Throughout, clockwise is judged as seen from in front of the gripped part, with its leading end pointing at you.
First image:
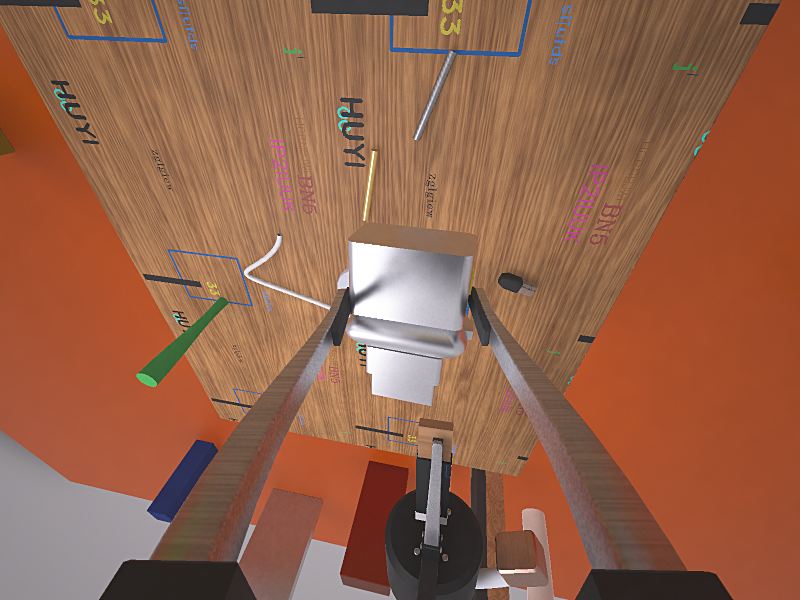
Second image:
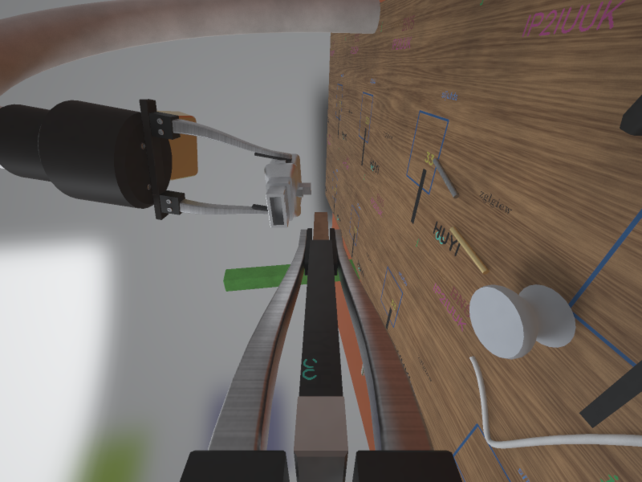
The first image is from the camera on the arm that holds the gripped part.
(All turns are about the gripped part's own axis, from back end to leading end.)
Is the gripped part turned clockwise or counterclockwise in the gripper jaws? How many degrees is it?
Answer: Counterclockwise, 12 degrees

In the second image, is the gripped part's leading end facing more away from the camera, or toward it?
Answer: Toward
